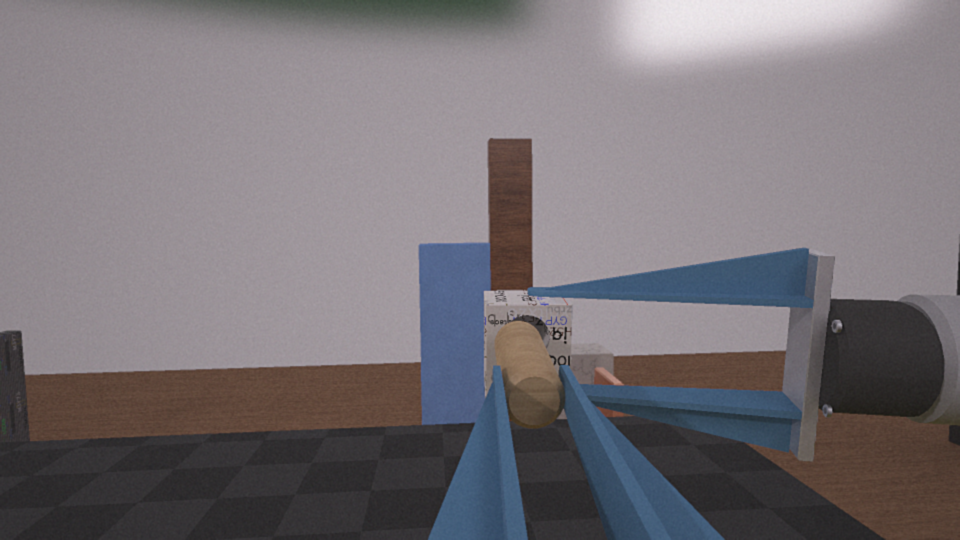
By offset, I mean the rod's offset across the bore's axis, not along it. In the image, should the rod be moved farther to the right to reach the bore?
Yes

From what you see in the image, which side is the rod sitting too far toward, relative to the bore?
The left

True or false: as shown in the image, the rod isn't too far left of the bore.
False

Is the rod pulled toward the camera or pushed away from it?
pulled

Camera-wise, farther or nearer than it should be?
Nearer
